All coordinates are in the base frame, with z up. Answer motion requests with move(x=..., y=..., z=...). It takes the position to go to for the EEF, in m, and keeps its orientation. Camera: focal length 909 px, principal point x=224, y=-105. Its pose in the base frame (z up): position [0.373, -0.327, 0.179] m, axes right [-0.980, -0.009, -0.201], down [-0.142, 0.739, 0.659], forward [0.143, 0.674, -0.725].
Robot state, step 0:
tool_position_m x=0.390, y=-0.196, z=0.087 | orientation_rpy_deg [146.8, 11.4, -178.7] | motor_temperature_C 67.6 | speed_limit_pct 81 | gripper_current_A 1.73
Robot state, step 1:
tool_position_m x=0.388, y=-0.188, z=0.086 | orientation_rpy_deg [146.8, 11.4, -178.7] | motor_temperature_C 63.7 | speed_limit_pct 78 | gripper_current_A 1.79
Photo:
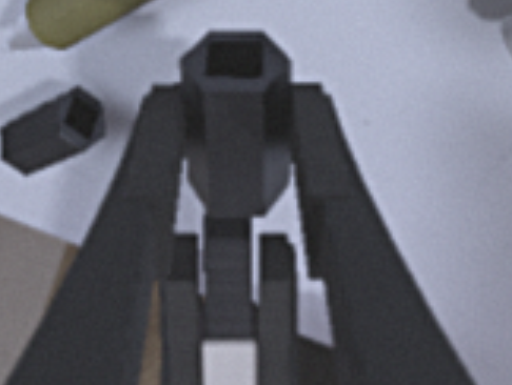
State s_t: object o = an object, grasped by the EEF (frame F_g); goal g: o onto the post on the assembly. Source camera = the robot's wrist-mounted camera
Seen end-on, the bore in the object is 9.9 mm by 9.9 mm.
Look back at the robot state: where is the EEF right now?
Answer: x=0.388, y=-0.188, z=0.086
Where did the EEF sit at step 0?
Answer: x=0.390, y=-0.196, z=0.087
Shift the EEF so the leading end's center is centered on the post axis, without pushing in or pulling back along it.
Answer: move(x=0.390, y=-0.188, z=0.087)
